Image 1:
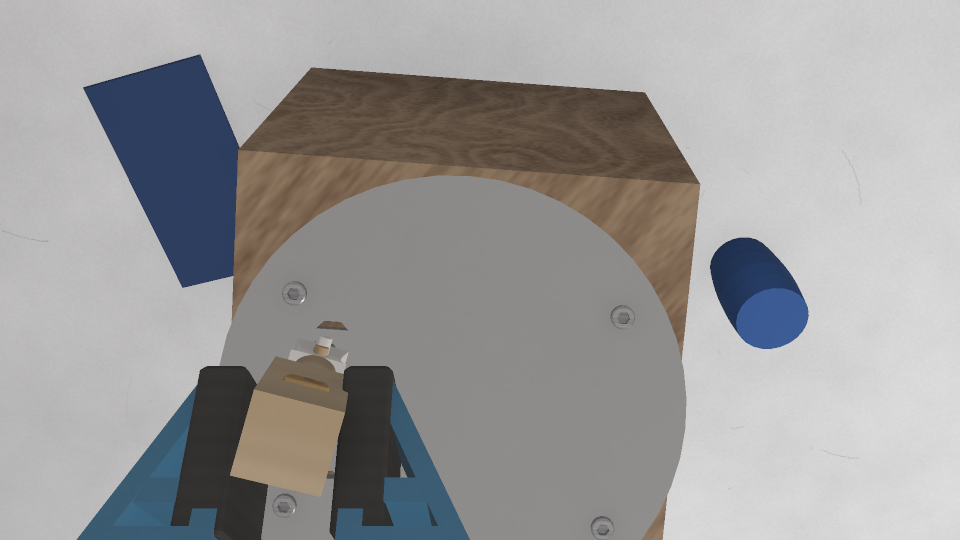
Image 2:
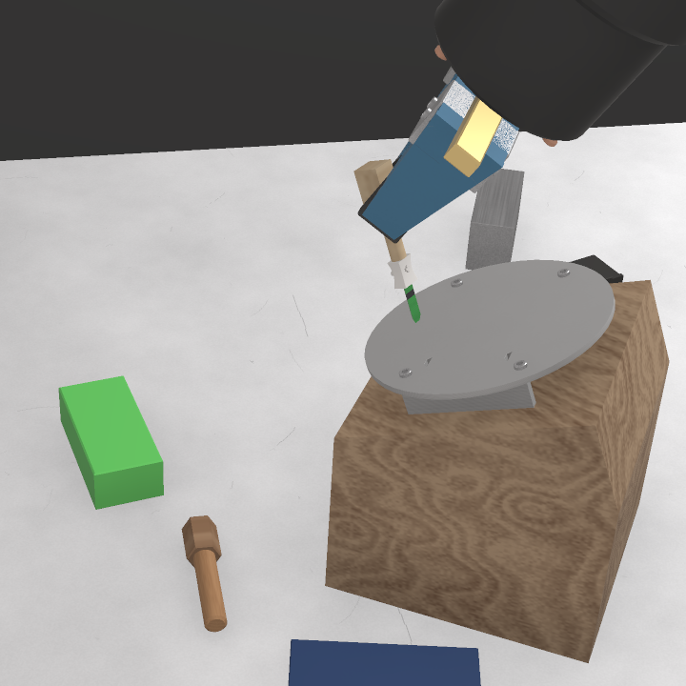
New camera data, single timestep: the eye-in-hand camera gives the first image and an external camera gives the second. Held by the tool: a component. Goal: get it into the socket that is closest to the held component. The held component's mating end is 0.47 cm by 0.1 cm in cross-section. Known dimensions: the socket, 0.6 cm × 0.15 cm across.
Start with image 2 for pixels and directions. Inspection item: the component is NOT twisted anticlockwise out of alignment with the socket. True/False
True
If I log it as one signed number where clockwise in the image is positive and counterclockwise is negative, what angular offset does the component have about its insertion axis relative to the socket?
12°
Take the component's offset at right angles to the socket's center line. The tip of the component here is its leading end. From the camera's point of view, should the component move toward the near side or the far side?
Toward the near side.
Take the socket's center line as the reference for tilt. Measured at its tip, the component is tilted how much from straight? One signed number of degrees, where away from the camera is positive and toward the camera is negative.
-7°
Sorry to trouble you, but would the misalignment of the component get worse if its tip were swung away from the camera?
No
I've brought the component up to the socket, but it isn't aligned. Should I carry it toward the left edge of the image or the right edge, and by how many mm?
The left edge, 0.8 mm
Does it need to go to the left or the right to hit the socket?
left
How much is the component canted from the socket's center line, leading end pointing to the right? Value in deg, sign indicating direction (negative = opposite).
-1
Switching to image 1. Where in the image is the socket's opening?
(332, 325)
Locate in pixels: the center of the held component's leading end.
(325, 343)
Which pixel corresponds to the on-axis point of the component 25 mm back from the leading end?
(313, 375)
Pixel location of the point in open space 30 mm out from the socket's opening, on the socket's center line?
(295, 362)
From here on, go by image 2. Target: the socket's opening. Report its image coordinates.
(427, 362)
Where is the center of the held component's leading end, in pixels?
(417, 321)
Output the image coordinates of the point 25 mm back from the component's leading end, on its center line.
(397, 253)
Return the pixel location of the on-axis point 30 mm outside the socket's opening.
(403, 285)
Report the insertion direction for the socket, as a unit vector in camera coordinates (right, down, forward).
[0.29, 0.85, 0.45]
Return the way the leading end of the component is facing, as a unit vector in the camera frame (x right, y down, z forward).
[0.28, 0.90, 0.34]
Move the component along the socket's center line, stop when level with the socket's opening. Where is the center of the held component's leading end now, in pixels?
(429, 359)
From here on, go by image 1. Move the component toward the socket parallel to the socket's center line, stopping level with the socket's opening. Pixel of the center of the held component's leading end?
(340, 326)
